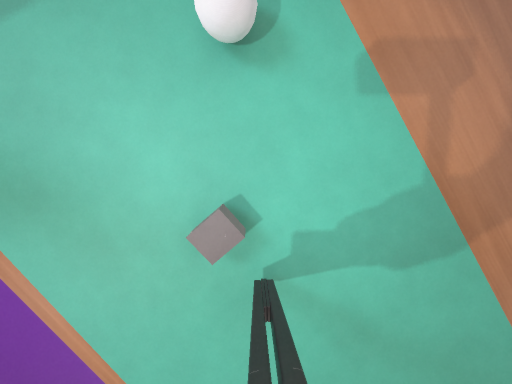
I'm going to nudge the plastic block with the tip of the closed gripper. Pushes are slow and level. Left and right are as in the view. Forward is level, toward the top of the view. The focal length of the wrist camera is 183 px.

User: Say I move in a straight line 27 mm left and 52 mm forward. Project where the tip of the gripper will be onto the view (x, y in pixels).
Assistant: [231, 227]

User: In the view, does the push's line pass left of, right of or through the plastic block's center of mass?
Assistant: Right of it

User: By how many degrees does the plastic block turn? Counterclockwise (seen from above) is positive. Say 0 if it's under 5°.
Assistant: 34
